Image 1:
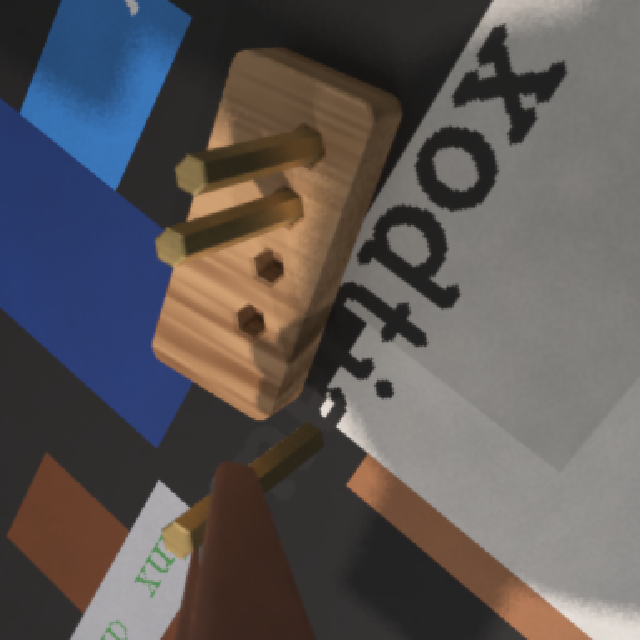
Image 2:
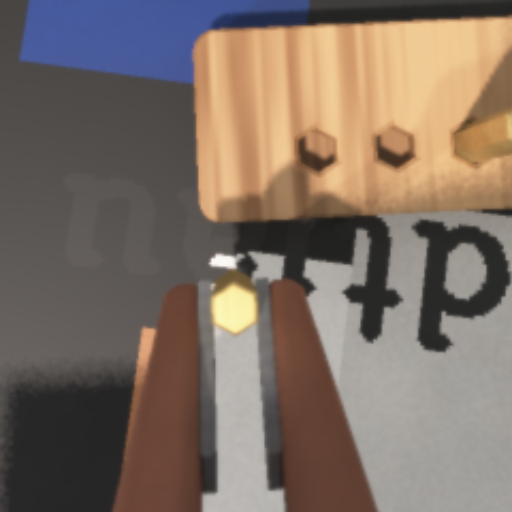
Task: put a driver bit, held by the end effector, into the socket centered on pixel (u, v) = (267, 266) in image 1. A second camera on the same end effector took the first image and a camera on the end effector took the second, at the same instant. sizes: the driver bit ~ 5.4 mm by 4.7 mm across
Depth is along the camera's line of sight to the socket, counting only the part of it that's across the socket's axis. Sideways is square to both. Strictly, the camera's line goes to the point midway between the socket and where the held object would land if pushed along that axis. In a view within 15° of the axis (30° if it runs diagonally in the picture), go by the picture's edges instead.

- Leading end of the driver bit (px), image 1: (311, 436)
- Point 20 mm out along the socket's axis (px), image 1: (197, 295)
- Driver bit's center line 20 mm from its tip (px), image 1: (246, 486)
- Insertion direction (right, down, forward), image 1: [0.52, -0.22, 0.82]
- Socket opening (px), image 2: (396, 146)
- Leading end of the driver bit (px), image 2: (233, 289)
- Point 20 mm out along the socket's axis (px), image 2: (419, 136)
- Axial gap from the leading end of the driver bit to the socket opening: 1.3 mm
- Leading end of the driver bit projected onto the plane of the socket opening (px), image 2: (233, 288)
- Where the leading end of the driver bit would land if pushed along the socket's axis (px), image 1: (315, 434)
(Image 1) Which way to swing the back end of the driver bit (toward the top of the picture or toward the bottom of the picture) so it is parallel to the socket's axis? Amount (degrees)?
0°
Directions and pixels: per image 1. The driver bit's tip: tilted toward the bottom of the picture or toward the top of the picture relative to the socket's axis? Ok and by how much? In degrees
0°
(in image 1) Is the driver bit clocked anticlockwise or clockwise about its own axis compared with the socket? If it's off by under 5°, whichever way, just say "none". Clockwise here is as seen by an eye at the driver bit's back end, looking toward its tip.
none
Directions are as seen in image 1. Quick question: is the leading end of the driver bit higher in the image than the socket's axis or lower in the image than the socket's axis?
Lower
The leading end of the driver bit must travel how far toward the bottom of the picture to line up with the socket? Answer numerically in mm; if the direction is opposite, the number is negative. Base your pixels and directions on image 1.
-27.2
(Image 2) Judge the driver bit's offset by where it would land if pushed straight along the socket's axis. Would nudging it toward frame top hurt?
No
